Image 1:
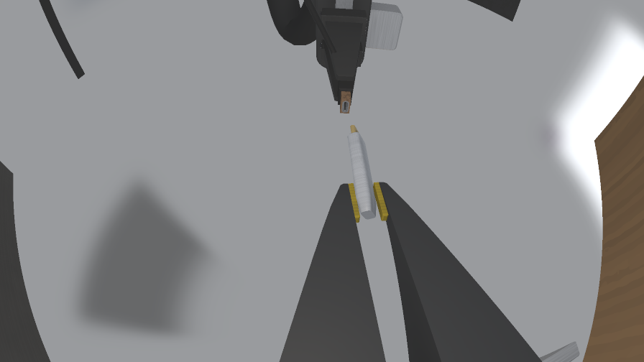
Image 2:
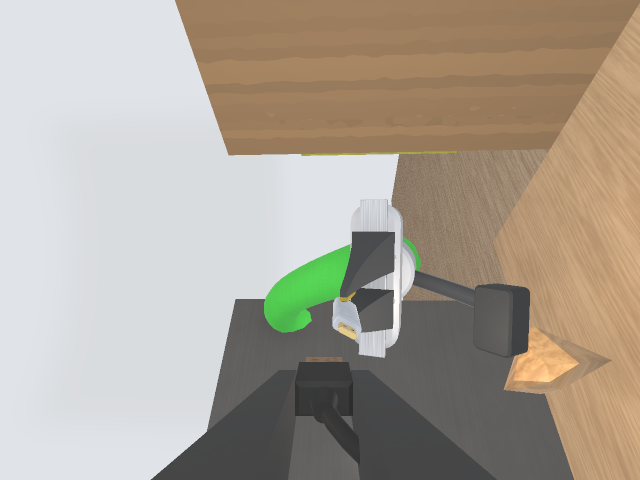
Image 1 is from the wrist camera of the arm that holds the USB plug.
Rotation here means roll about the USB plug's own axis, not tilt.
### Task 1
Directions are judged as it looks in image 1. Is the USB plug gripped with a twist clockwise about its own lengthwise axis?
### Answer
no

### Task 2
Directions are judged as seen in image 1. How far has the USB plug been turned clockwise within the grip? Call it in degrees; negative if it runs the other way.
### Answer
-27.3

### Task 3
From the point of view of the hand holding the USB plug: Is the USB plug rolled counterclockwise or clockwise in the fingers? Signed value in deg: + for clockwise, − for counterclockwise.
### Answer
-27.3

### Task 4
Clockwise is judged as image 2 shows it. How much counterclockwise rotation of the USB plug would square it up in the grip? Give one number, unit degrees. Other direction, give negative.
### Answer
27.3
